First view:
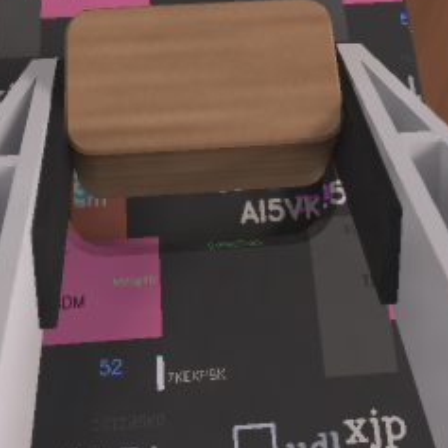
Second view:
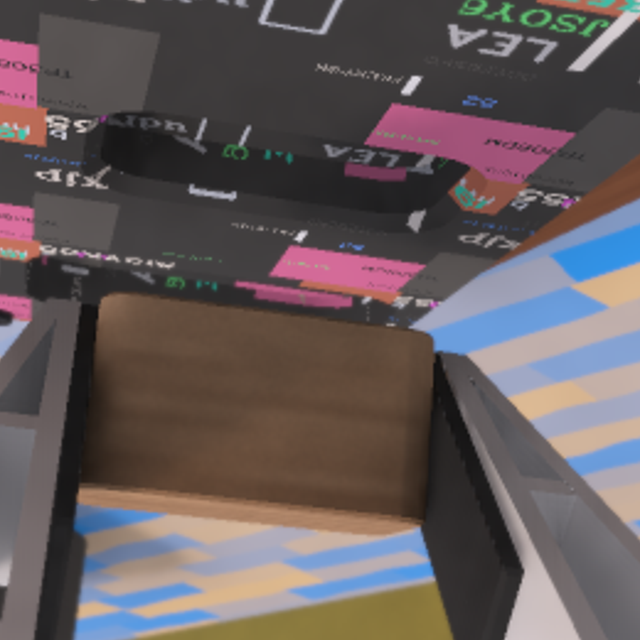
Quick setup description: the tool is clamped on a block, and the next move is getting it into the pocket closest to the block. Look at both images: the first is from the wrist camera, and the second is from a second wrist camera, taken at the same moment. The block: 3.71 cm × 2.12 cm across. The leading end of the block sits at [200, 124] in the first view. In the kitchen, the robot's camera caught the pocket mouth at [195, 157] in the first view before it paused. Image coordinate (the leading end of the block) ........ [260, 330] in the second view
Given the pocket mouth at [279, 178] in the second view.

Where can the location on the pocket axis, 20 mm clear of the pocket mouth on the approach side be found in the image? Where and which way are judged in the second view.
[262, 341]
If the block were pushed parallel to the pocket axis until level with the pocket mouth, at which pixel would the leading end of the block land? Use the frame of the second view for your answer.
[277, 174]
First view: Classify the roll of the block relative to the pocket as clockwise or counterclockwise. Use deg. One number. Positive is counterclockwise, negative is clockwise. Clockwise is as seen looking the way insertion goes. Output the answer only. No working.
0.0
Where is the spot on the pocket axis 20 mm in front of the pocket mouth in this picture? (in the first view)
[196, 114]
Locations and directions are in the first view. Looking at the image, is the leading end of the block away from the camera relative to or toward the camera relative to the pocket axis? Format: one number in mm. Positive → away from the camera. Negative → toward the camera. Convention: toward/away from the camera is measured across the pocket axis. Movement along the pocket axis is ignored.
-1.2
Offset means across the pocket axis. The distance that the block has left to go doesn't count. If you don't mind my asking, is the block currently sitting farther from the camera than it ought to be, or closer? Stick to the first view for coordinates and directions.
closer
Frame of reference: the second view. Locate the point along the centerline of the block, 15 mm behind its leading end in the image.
[247, 462]
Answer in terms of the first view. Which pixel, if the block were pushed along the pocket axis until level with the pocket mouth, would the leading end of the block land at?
[198, 164]
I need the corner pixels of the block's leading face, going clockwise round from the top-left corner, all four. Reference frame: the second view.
[108, 288], [438, 332], [390, 365], [97, 328]
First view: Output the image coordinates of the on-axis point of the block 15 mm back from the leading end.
[201, 87]
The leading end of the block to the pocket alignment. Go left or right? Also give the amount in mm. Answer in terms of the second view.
0.3 mm right
